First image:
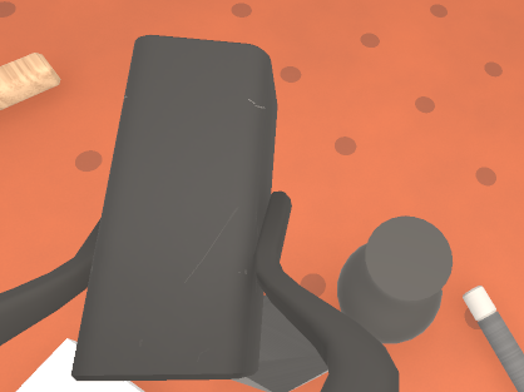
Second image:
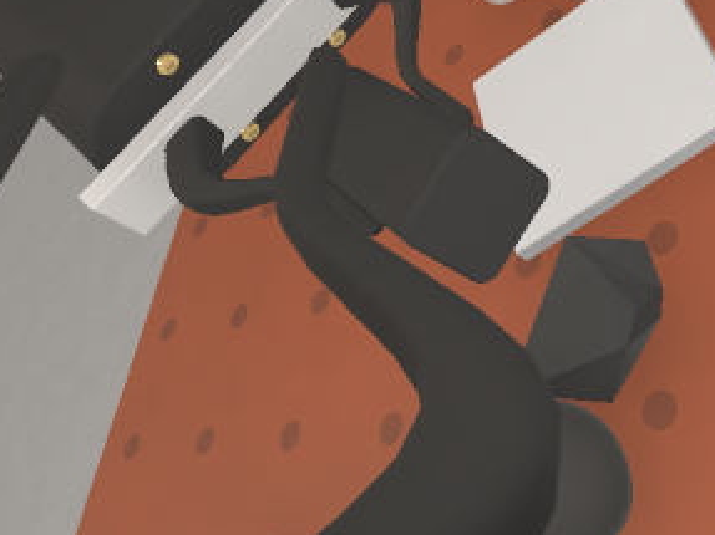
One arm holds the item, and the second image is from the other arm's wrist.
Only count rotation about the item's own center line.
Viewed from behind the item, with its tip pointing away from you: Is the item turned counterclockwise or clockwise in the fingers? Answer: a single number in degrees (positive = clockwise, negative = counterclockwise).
9.1
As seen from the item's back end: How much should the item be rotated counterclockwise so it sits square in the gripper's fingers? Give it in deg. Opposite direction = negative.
9.1
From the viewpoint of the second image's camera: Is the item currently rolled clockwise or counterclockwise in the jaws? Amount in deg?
Counterclockwise, 9.1°
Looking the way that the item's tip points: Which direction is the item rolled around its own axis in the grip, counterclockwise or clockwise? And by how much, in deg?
Clockwise, 9.1°
